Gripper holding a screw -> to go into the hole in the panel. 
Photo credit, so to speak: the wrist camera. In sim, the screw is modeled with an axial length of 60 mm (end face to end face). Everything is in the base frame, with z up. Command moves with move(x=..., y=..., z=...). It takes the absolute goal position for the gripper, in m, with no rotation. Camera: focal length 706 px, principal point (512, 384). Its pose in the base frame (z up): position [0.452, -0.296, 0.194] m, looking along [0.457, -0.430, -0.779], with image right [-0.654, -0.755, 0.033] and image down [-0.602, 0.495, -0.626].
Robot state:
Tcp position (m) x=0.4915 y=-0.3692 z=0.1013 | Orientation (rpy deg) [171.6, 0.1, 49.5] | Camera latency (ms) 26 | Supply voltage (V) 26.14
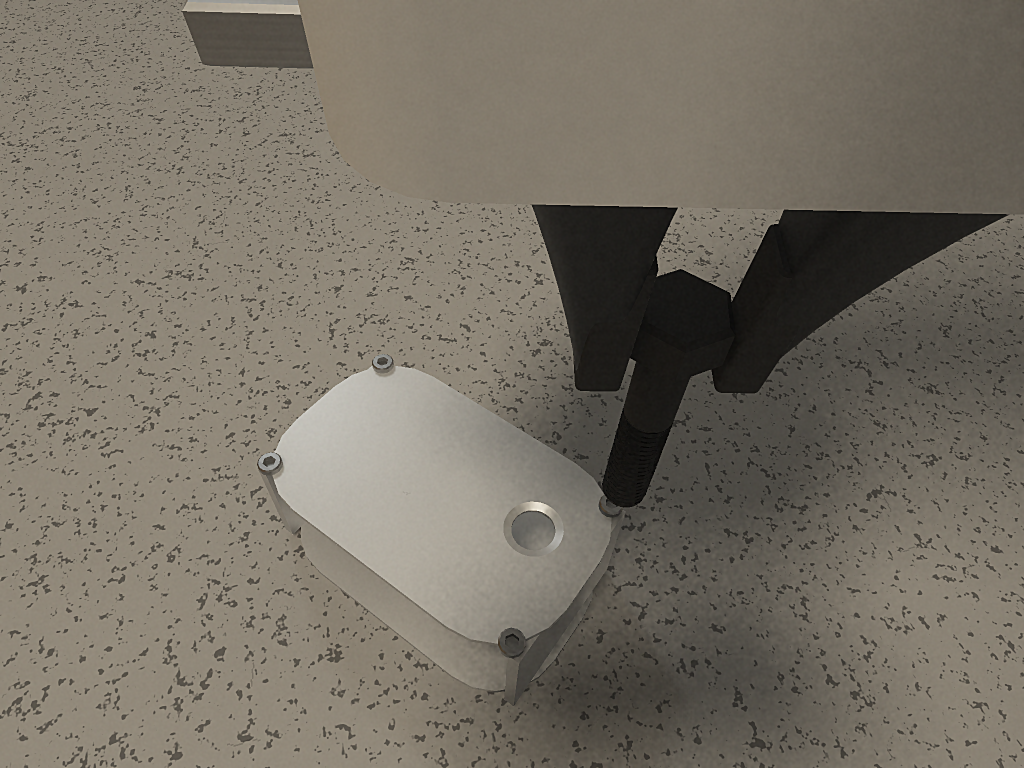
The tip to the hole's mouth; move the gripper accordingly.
move(x=0.5039, y=-0.3546, z=0.0820)

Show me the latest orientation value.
[171.6, 0.1, 49.5]

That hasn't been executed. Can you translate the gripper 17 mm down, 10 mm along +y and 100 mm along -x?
move(x=0.3915, y=-0.3592, z=0.0843)
